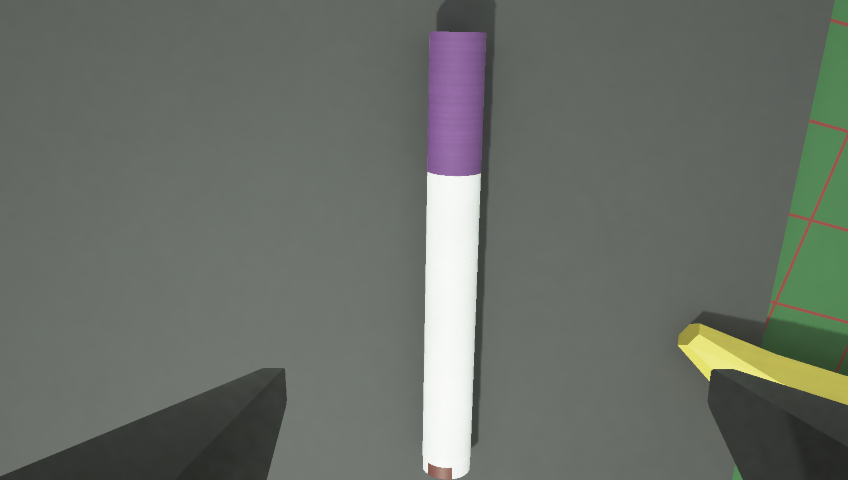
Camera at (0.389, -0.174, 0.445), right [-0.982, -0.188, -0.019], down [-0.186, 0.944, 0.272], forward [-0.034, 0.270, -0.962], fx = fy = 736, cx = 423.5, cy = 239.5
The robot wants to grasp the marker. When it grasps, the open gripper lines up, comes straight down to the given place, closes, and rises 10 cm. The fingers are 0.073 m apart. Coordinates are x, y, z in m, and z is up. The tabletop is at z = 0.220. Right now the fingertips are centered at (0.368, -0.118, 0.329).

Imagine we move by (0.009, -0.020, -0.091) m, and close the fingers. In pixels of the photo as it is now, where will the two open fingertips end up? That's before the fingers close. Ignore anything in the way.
(327, 170) and (584, 170)

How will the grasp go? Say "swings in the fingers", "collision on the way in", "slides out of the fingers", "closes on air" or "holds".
closes on air

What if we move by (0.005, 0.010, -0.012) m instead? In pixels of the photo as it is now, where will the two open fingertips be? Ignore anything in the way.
(264, 399) and (646, 401)
